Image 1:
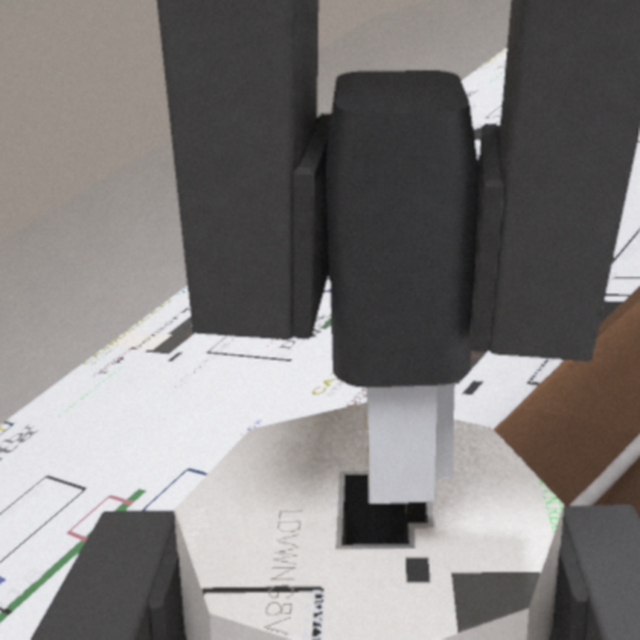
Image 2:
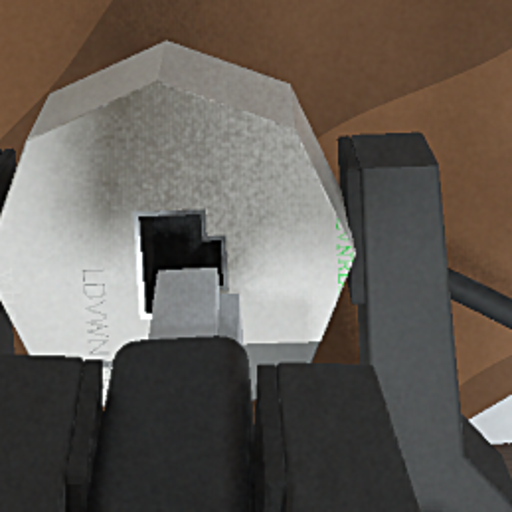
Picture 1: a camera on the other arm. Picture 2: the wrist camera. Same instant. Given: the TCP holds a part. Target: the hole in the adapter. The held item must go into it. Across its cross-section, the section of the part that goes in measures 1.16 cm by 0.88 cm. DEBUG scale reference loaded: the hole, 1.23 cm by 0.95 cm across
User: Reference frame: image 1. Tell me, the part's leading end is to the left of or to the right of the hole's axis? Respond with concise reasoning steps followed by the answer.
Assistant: Tip at (398, 466), hole at (375, 507)
Gap along the axis ≈ 7.4 mm
Pushed straight in, it lands at (398, 522)
Its miss has a component of 22.9 px to the right
Scale that way ≈ 8.96 px/mm
Offset = 22.9 / 8.96 = 2.6 mm
So: right
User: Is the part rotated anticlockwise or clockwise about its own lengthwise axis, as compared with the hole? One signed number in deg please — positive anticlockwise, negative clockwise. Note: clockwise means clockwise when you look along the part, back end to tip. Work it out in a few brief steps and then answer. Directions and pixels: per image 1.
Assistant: Across its tip, its midline runs from (358, 467) to (439, 464)
Matched to the hole, that would run from (358, 466) to (439, 465)
So it's rolled about 2° anticlockwise
So: +2
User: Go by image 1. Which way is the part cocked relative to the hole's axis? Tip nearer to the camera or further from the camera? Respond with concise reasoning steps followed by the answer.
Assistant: If it were straight, the part would be seen about 54° from end-on
It's seen about 50° from end-on
Its back end leans 54 - 50 = 4° nearer to the camera, so its tip points further from the camera
So: further
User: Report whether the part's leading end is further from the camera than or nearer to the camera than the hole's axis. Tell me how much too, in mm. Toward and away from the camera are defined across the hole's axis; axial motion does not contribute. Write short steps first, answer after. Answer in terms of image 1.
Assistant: Image 1: tip at (398, 466), hole at (375, 507)
Image 2: tip at (192, 314), hole at (172, 264)
Let g be the gap along the axis, d the offset away from image 1's camera, and s the offset to the right in image 1
s ≈ 2.6 mm
In image 1 it looks 4.2 mm out along the axis: 0.79 g + 0.62 d - 0.01 s = 4.2
In image 2 it looks 5.0 mm out along the axis: 0.44 g - 0.89 d - 0.14 s = 5.0
Solving: g = 7.3 mm, d = -2.4 mm
So: 2.4 mm nearer
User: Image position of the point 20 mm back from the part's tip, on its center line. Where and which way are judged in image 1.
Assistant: (399, 305)
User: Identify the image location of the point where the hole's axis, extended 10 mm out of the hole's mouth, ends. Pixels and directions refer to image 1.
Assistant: (375, 432)
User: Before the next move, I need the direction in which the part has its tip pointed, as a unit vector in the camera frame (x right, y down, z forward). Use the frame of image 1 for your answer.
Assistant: [-0.01, 0.92, 0.39]
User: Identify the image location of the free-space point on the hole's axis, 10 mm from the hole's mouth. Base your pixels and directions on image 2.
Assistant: (167, 305)
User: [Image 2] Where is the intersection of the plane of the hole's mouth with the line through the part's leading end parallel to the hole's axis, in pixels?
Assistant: (195, 284)
